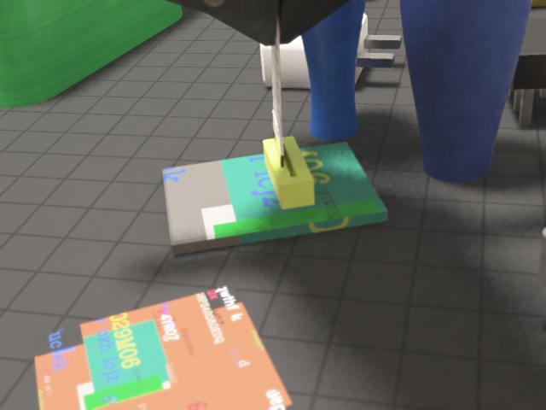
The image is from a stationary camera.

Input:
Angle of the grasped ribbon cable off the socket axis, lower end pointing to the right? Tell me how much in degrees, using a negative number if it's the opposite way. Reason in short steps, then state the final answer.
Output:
Lower end at (278, 151)
30 mm back along its center line: (275, 62)
If it were straight, that would be at (271, 63)
The difference has a component of 4.2 px to the right
At about 3.3 px/mm, that's 4.2 / 3.3 = 1.3 mm
Its upper end leans asin(1.3 / 30) = 2° that way, so its lower end points to the left
So: -2

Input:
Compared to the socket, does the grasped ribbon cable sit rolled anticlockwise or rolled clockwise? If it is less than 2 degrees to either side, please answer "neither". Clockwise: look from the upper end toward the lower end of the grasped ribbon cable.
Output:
clockwise

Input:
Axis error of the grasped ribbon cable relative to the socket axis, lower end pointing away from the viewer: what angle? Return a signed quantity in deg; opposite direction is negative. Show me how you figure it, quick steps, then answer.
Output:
Lower end at (278, 151)
30 mm back along its center line: (275, 62)
If it were straight, that would be at (271, 63)
The difference has a component of 1.1 px away from the viewer
At about 1.18 px/mm, that's 1.1 / 1.18 = 0.9 mm
Its upper end leans asin(0.9 / 30) = 2° that way, so its lower end points toward the viewer
So: -2

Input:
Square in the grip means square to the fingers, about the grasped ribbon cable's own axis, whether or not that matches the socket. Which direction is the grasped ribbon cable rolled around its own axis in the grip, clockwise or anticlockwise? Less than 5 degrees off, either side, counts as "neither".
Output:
neither

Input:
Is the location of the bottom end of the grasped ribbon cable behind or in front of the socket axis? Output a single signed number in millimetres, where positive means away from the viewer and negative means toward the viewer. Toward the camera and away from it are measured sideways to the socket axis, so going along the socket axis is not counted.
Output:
4.7

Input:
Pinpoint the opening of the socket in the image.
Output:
(286, 159)

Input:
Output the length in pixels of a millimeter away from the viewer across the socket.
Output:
1.5

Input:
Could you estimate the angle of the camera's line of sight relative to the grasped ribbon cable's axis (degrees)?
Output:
65 degrees

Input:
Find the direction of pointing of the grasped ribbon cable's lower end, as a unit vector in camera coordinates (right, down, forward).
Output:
[0.03, 0.87, 0.48]

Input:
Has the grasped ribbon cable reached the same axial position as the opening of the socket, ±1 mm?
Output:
yes

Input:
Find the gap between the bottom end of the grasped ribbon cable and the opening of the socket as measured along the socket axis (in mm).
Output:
0.5 mm

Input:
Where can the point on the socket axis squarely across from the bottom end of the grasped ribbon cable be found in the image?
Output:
(286, 158)

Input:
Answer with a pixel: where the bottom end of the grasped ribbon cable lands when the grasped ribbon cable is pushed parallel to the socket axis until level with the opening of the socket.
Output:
(278, 153)
